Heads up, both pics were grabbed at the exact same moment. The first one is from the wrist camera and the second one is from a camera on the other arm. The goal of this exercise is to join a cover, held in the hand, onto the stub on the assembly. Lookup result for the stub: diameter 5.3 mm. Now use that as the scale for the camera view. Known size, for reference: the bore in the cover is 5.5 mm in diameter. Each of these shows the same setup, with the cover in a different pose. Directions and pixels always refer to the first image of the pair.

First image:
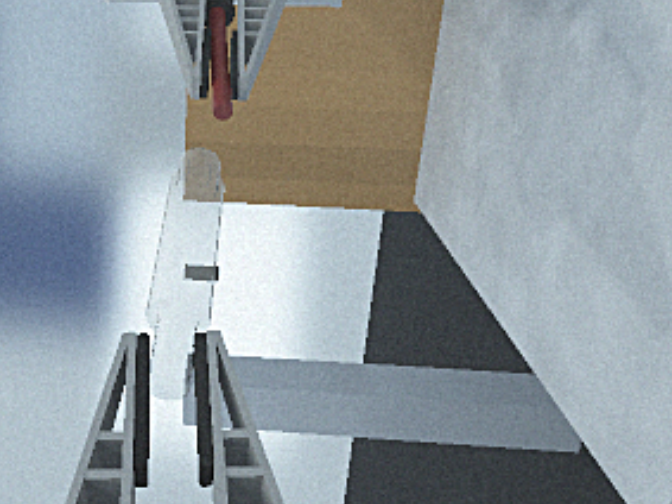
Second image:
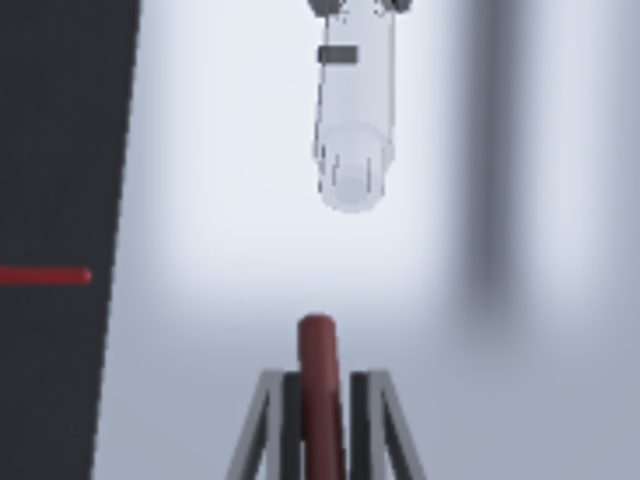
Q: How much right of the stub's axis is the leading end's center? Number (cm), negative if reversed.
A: -0.63
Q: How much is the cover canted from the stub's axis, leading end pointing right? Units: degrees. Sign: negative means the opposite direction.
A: 6
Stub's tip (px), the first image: (223, 112)
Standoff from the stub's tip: 2.46 cm

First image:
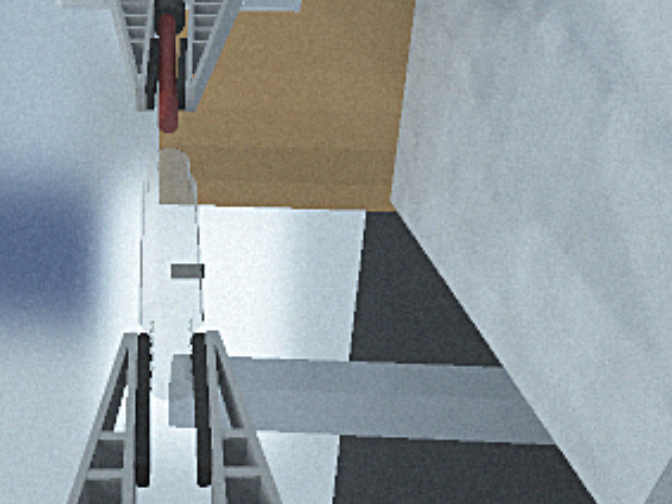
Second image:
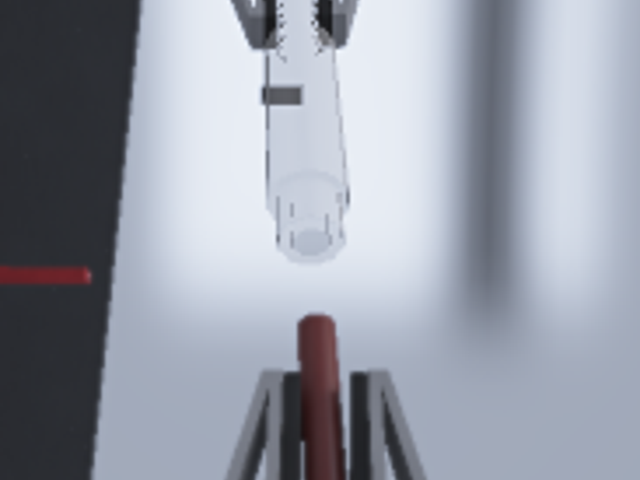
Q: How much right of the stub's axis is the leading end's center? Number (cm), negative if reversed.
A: 0.00
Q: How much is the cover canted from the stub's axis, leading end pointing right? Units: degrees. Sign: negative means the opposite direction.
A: 0
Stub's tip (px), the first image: (168, 125)
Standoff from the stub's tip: 1.61 cm

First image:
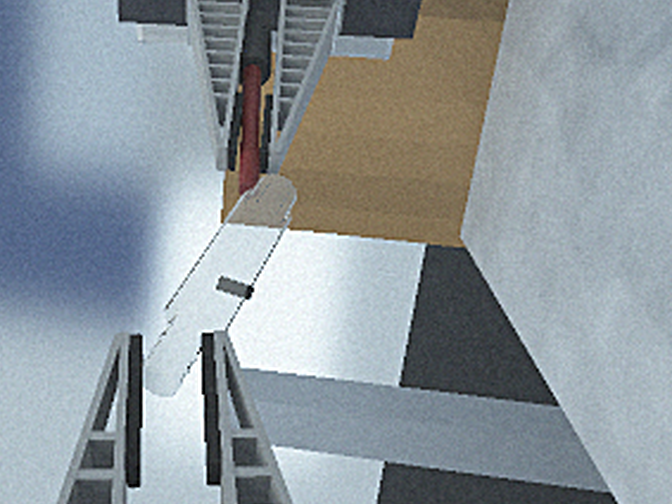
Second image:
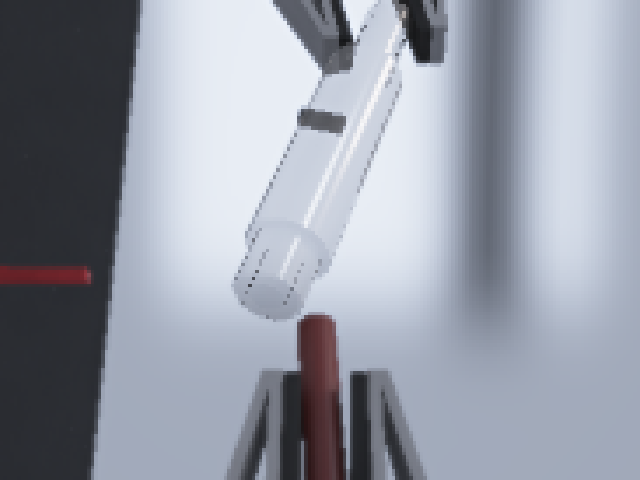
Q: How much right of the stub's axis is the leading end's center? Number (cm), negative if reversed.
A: 0.67
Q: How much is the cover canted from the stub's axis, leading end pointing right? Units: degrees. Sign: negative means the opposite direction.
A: 20
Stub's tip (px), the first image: (249, 190)
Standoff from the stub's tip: 0.31 cm
